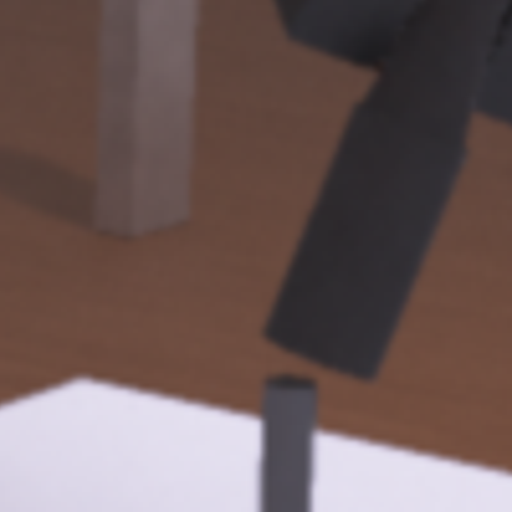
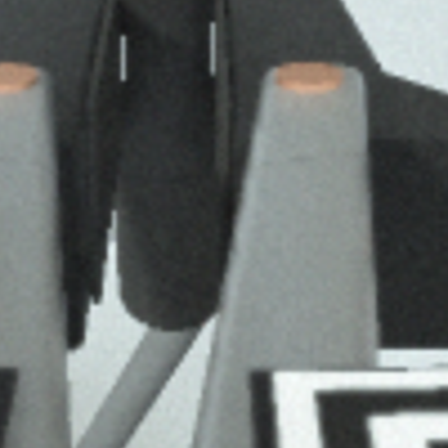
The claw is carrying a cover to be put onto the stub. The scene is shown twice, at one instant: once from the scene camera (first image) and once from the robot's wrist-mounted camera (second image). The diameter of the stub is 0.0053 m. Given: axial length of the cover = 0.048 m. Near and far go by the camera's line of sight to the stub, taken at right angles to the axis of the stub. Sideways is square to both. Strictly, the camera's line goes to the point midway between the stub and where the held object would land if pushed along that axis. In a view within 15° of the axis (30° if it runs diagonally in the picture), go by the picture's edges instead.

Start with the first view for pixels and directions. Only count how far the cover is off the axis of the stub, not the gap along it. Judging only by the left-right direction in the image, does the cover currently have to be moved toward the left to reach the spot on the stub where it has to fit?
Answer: Yes
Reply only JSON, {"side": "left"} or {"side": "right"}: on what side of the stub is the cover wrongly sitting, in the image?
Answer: {"side": "right"}
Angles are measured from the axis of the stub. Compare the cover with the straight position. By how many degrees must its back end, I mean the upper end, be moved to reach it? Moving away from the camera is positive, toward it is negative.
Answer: -9°
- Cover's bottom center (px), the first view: [318, 358]
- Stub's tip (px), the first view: [290, 382]
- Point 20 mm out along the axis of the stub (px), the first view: [299, 177]
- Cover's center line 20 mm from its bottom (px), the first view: [396, 164]
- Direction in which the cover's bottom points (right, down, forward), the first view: [-0.37, 0.92, 0.09]
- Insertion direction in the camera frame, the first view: [-0.03, 0.97, 0.24]
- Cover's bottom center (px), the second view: [173, 288]
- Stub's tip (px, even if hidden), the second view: [189, 305]
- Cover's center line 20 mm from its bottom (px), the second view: [170, 165]
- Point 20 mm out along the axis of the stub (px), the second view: [260, 191]
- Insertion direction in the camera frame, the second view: [-0.35, 0.69, 0.63]
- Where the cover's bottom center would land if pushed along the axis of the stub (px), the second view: [166, 300]
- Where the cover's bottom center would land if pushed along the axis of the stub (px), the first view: [317, 380]
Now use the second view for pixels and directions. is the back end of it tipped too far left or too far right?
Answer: left
